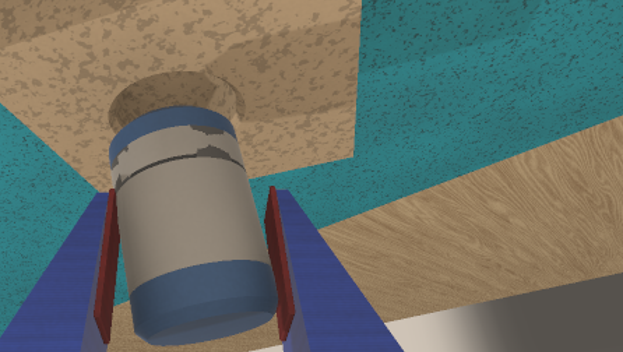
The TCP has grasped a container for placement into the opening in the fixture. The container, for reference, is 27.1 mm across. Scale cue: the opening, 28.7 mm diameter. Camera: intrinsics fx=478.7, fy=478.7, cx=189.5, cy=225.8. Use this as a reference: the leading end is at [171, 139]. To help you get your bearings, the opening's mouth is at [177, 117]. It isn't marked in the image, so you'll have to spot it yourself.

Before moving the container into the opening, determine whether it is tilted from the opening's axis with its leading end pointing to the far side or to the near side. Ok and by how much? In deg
0°
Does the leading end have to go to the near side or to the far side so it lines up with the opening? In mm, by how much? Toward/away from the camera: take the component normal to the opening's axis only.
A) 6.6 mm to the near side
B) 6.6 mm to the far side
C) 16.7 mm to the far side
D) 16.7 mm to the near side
B
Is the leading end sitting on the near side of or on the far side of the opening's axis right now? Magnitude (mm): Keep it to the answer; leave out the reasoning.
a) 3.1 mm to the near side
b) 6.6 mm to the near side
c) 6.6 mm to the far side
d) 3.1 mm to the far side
b
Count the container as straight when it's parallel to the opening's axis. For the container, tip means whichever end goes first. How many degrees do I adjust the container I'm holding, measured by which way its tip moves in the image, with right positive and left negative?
6°
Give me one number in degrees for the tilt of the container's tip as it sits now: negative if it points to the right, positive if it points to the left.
+6°
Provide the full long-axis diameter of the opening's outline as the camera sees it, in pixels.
123 px
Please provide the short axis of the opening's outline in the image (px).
73 px
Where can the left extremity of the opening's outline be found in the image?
[116, 123]
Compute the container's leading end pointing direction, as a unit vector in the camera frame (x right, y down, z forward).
[-0.19, -0.90, 0.38]
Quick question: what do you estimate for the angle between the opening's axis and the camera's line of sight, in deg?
55°
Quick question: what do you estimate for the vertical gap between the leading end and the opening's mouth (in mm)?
10.2 mm
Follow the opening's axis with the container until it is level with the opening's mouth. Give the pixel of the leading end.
[167, 100]
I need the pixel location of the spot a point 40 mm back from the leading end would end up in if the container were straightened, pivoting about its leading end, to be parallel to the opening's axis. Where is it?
[187, 326]
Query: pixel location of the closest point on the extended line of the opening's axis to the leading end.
[181, 154]
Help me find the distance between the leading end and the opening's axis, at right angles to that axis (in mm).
6.8 mm
